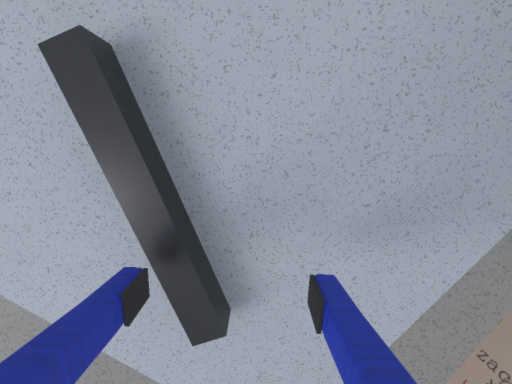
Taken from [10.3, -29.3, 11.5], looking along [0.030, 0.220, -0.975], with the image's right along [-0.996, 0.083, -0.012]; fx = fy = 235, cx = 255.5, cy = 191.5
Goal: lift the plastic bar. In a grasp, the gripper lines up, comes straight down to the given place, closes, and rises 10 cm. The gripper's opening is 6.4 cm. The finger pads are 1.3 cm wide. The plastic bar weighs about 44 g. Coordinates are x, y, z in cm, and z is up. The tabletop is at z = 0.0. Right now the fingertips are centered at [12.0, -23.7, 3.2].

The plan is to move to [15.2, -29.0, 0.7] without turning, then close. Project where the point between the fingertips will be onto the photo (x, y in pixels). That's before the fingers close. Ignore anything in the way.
[152, 154]

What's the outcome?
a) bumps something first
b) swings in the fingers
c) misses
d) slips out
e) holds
e

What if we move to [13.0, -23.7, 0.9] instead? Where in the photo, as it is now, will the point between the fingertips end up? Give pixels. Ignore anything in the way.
[213, 258]

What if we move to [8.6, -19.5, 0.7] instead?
[304, 320]
